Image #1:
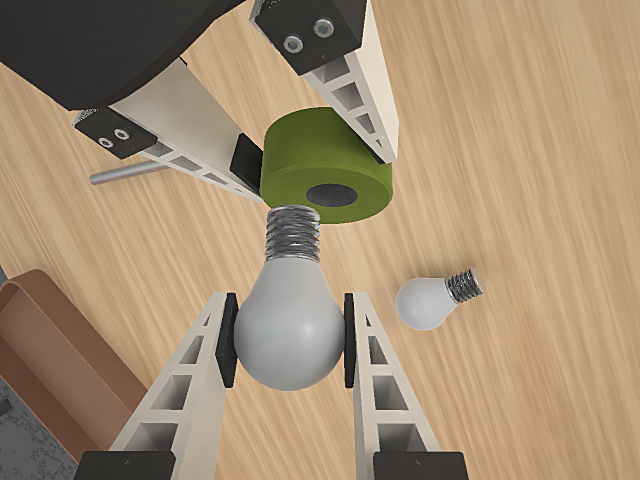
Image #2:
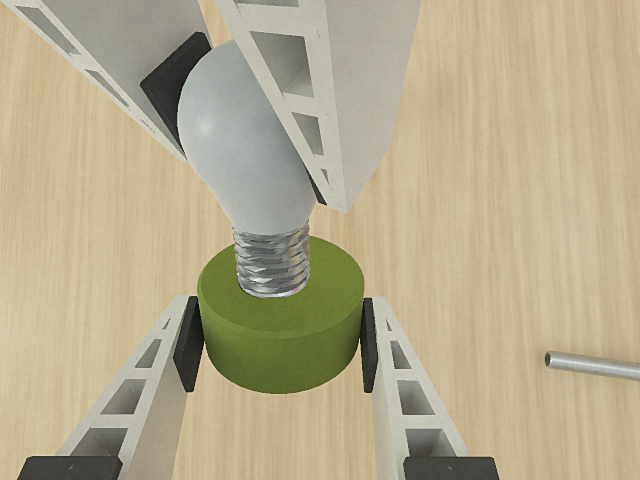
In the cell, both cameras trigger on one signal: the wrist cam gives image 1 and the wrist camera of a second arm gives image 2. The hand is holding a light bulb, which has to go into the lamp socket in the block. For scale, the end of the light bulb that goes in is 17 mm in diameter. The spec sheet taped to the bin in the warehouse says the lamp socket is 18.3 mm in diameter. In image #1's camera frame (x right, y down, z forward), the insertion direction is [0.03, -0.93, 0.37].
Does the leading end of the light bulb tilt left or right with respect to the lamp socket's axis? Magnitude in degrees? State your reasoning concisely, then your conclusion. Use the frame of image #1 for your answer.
Leading end at (293, 214)
50 mm back along its center line: (288, 382)
If it were straight, that would be at (283, 382)
The difference has a component of 5.1 px right
At about 3.68 px/mm, that's 5.1 / 3.68 = 1.4 mm
Its rear end leans asin(1.4 / 50) = 2° that way, so its leading end points left
So: 2° left
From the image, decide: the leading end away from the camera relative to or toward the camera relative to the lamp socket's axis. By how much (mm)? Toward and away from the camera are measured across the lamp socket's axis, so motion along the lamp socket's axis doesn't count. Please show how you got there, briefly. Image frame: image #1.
Image #1: leading end at (293, 214), lamp socket at (331, 196)
Image #2: leading end at (274, 277), lamp socket at (270, 277)
Let g be the gap along the axis, d the offset away from image #1's camera, and s the offset to the right in image #1
s ≈ -12.2 mm
In image #1 it looks 6.1 mm out along the axis: 0.89 g + 0.45 d + 0.02 s = 6.1
In image #2 it looks 1.0 mm across the axis (right is positive): 0.68 d - 0.73 s = 1.0
Solving: g = 13.0 mm, d = -11.6 mm
So: 11.6 mm toward
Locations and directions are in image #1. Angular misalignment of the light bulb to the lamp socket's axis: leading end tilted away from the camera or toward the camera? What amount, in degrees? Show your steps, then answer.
If it were straight, the light bulb would be seen about 66° from end-on
It's seen about 66° from end-on
Its rear end leans 66 - 66 = 0°
So: 0°
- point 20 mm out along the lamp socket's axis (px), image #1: (330, 250)
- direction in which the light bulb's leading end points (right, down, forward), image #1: [0.00, -0.93, 0.37]
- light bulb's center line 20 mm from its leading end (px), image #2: (269, 201)
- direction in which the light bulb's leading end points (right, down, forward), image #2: [-0.01, 0.85, 0.53]
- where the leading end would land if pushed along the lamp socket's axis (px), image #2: (276, 318)
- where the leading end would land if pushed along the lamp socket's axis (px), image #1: (295, 178)
